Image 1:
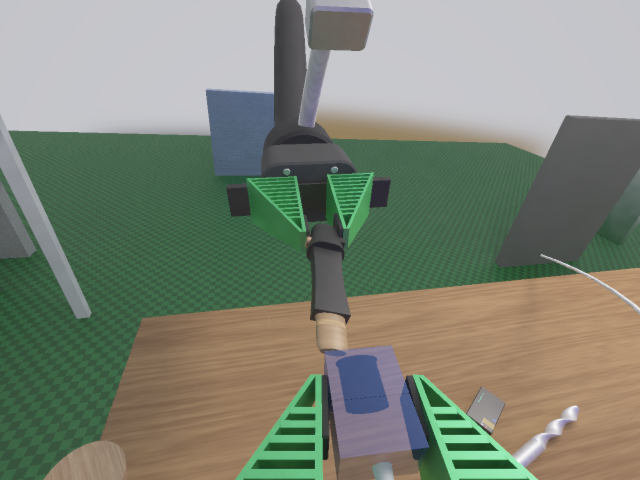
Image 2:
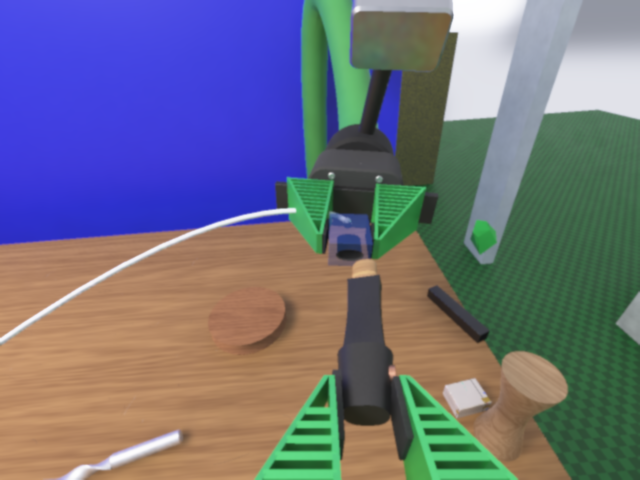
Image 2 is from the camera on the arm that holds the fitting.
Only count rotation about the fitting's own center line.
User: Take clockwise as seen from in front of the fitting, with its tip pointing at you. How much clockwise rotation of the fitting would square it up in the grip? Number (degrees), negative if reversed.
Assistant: -16
